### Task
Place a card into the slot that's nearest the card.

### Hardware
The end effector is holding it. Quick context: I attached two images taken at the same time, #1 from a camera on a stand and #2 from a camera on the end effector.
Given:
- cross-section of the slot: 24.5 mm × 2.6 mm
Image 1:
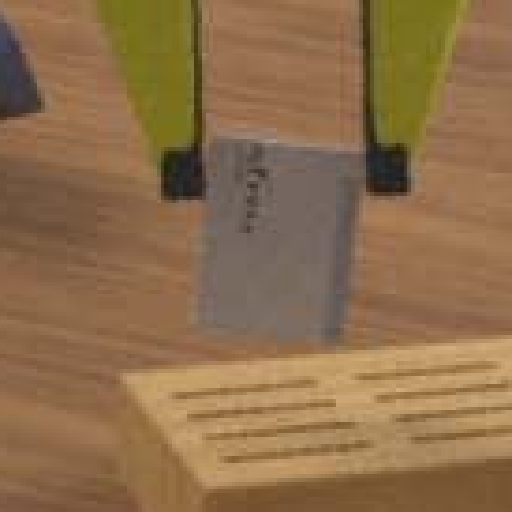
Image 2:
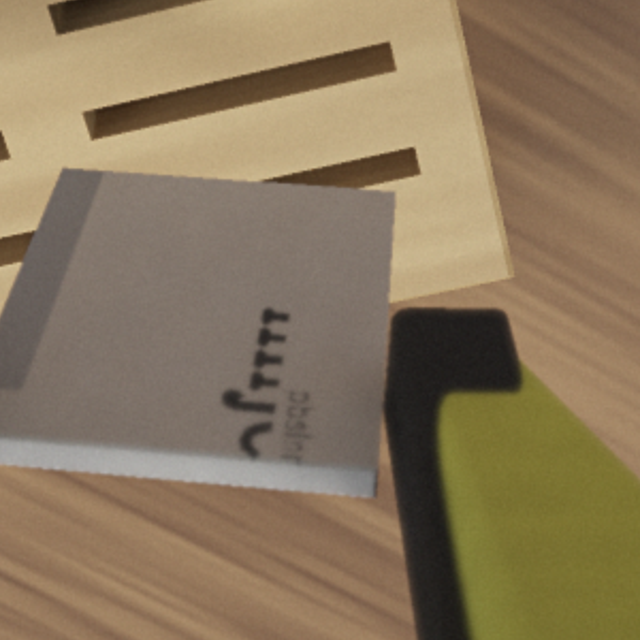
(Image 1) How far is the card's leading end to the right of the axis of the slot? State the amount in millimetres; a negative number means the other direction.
0

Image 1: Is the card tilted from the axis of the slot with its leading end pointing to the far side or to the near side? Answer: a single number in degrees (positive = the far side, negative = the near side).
-2

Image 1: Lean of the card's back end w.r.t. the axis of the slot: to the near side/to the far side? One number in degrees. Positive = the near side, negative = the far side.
-2

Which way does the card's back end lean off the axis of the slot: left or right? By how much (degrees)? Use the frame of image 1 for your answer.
Right, 5°

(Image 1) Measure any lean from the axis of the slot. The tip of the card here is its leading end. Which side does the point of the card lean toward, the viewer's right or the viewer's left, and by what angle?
The viewer's left, 5°

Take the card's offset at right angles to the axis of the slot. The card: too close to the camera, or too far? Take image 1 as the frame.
Too far

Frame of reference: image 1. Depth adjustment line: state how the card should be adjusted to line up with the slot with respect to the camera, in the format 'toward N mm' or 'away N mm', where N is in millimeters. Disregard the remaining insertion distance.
toward 3 mm

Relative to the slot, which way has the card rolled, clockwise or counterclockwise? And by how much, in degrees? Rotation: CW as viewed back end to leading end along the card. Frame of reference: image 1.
Clockwise, 16°

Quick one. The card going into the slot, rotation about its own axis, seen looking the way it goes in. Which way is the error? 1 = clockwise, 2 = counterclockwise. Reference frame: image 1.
1
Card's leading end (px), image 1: [266, 335]
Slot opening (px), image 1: [262, 409]
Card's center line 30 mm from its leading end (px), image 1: [287, 155]
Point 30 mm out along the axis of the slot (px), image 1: [265, 232]
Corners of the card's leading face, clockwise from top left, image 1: [190, 325], [340, 340], [341, 344], [190, 330]
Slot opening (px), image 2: [238, 91]
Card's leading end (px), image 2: [227, 190]
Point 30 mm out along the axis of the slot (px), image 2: [230, 291]
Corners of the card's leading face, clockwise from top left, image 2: [62, 166], [396, 190], [394, 215], [63, 191]
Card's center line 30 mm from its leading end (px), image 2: [166, 444]
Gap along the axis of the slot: 12 mm
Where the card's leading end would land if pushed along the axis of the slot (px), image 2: [230, 121]
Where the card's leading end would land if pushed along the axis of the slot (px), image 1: [264, 404]

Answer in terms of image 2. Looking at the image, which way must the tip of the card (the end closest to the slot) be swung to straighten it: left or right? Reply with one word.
left
